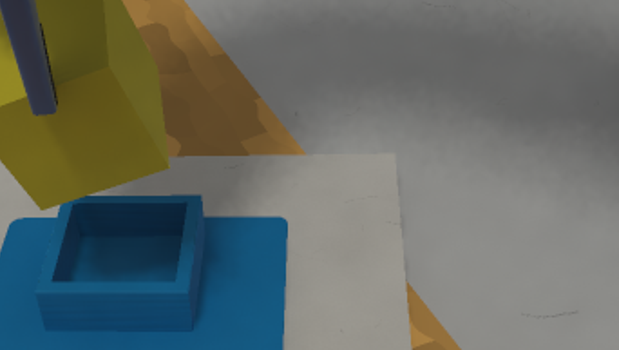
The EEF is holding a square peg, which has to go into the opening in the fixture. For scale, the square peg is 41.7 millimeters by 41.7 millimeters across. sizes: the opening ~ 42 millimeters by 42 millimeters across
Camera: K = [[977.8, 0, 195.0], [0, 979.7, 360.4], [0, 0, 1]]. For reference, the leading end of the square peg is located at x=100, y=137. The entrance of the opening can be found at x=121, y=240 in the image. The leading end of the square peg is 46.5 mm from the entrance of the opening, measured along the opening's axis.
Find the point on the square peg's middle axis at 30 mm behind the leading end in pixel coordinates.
x=55, y=70

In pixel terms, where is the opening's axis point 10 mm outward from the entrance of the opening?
x=117, y=218

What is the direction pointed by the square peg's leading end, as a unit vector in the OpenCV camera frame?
[0.34, 0.44, 0.83]

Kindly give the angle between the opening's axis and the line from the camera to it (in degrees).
50.8°

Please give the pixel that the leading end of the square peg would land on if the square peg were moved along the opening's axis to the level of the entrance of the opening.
x=121, y=253

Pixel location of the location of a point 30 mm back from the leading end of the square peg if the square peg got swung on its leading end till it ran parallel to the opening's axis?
x=84, y=48

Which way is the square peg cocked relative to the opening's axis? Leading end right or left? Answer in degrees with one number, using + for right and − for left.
17.7

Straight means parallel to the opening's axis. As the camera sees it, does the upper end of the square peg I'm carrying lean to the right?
No

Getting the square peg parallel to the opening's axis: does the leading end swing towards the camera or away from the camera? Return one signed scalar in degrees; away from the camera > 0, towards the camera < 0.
-11.9

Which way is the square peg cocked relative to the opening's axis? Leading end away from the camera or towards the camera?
away

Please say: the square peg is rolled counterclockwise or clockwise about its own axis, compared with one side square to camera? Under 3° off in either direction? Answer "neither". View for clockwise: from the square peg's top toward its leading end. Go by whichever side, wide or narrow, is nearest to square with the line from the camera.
clockwise

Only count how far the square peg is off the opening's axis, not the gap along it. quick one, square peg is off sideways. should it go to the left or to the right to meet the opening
to the right

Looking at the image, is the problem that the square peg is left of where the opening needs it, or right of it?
It's left of it.

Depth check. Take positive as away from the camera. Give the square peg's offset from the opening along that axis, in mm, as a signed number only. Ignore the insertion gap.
-6.4

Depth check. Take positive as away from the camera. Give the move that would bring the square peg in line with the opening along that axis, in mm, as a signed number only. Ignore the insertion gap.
+6.4

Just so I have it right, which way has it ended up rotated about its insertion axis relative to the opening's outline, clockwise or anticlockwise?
Anticlockwise

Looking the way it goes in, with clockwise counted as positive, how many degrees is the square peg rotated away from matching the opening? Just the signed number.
-8.3

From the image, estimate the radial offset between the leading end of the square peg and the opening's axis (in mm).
6.4 mm
